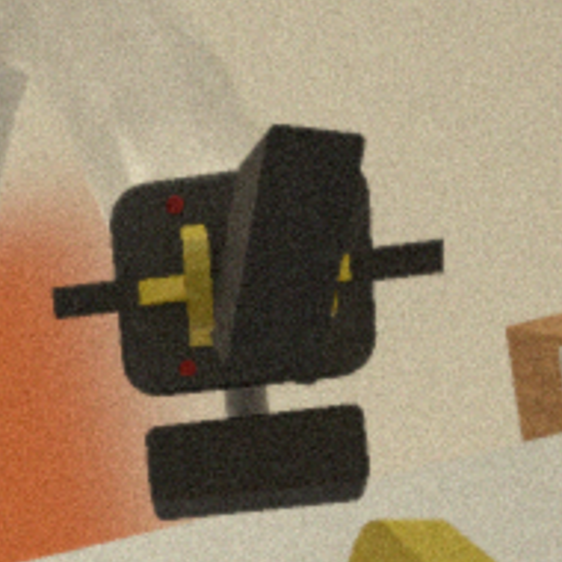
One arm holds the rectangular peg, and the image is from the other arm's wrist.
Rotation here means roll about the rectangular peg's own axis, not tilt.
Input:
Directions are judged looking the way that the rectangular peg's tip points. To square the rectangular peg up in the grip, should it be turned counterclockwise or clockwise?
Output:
clockwise

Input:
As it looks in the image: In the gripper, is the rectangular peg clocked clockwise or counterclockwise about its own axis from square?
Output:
clockwise
